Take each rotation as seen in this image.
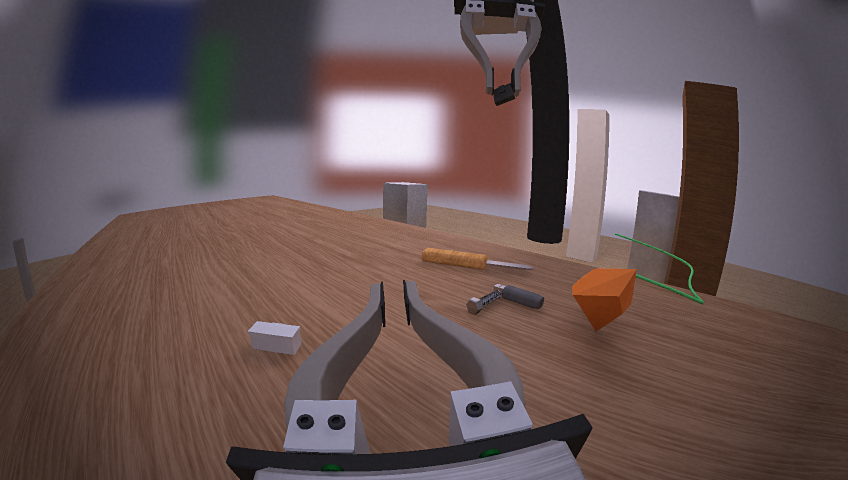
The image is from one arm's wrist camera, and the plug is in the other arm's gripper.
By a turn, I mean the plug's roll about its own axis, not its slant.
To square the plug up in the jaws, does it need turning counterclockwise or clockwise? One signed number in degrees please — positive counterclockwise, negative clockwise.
-30
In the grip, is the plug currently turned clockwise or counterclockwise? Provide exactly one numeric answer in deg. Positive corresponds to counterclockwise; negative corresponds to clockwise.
30
